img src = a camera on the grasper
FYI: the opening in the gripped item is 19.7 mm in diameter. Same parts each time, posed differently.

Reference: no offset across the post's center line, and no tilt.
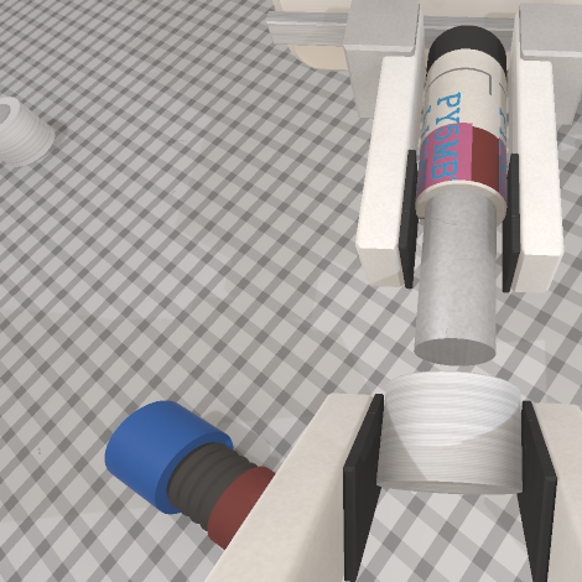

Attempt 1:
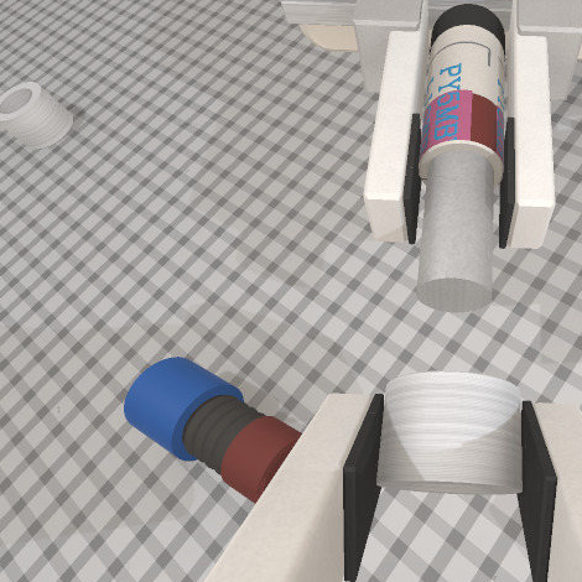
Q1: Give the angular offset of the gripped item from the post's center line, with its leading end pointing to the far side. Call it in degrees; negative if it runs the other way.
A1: -1
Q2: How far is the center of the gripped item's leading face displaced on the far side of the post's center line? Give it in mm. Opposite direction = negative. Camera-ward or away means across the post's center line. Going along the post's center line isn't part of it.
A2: -3
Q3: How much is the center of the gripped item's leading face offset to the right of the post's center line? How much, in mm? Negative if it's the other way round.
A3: 1
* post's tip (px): (453, 296)
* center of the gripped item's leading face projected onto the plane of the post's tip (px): (458, 292)

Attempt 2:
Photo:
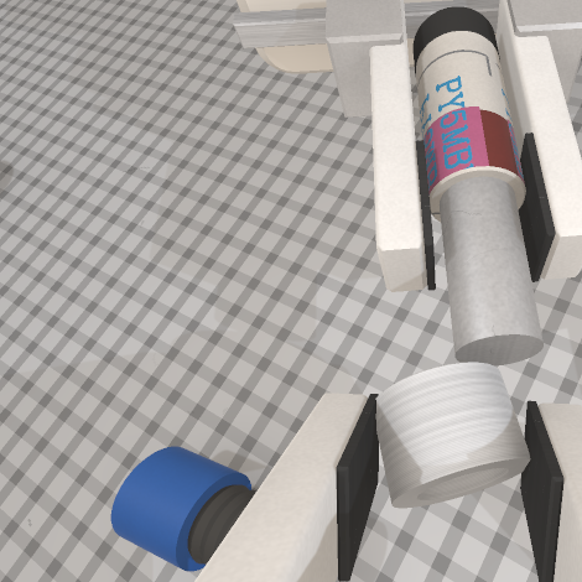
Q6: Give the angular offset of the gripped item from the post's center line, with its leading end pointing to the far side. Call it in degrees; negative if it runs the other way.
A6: 4
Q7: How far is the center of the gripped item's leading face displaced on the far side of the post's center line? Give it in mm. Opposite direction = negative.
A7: 8
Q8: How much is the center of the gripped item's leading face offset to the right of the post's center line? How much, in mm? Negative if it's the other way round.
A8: -15
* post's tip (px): (499, 351)
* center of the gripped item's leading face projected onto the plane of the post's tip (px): (435, 371)

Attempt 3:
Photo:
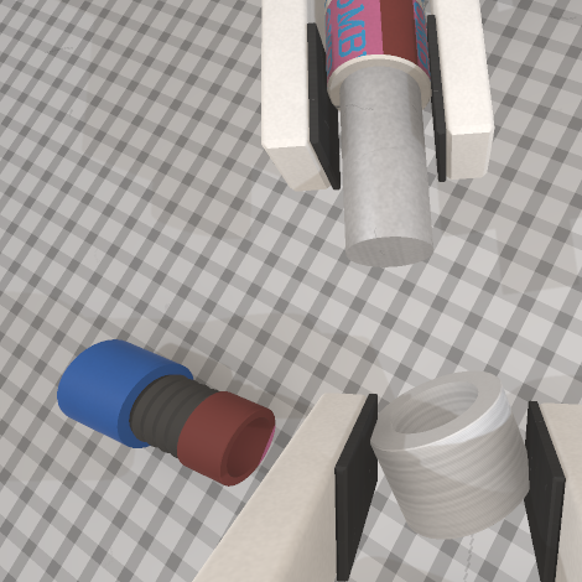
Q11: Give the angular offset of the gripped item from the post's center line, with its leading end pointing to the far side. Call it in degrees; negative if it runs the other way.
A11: -26
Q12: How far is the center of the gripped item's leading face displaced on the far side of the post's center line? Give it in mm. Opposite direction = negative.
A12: 3
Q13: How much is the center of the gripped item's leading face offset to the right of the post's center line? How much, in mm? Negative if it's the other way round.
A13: 7
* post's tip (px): (390, 253)
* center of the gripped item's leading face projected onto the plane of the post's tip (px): (422, 255)

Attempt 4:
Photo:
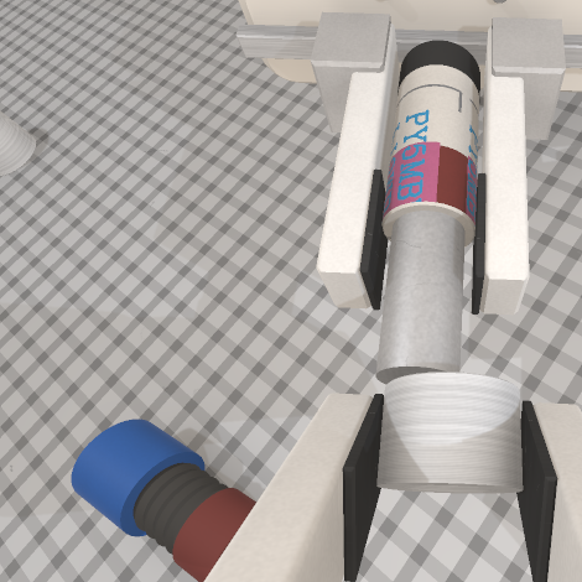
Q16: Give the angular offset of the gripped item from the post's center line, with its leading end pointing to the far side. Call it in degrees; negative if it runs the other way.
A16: -1
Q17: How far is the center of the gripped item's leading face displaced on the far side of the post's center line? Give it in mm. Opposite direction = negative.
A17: -1
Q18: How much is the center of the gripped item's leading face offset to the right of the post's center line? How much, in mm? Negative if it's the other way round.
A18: 8
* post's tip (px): (417, 379)
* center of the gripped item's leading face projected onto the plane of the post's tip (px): (452, 380)

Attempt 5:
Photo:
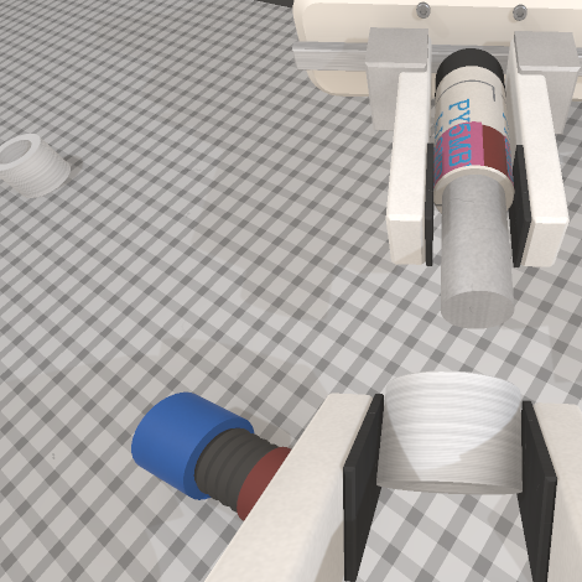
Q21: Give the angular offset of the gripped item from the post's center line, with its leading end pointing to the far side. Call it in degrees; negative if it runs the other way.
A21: -6
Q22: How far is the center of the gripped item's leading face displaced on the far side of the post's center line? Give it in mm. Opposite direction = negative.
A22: -5
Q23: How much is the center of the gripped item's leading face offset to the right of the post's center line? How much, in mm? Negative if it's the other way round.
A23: -6
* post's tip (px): (477, 311)
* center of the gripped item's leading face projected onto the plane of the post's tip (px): (452, 301)

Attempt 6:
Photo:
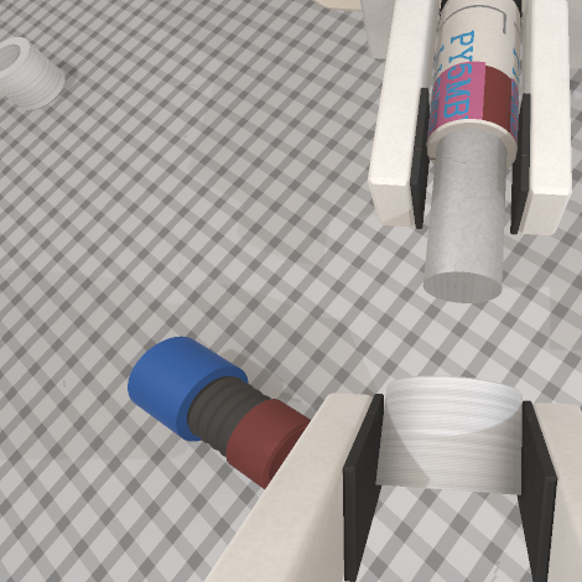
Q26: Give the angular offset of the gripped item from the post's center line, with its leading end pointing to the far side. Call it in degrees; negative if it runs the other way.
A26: 0
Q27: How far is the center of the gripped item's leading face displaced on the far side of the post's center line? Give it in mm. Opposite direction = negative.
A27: 0
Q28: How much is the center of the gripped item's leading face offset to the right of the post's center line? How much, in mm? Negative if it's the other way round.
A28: 0
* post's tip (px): (462, 288)
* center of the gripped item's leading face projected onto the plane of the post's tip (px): (461, 288)

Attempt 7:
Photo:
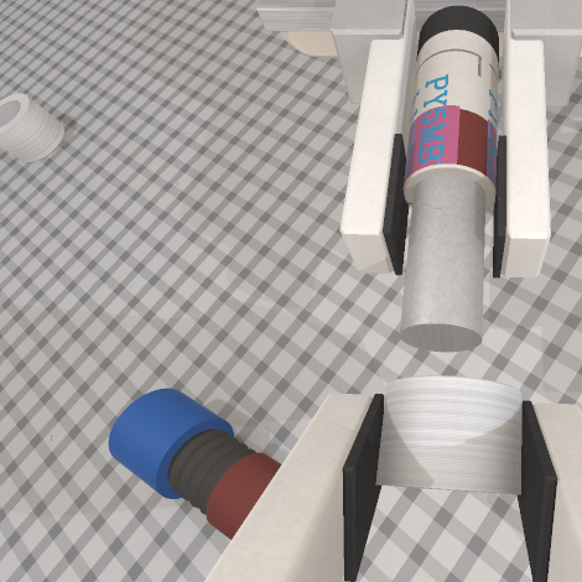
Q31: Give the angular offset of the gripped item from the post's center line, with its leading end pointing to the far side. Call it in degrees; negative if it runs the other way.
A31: -3
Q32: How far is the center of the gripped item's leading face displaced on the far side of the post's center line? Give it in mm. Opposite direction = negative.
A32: 1
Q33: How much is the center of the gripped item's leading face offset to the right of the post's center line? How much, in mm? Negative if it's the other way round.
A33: 4
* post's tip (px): (440, 338)
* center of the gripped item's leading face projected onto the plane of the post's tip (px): (456, 341)
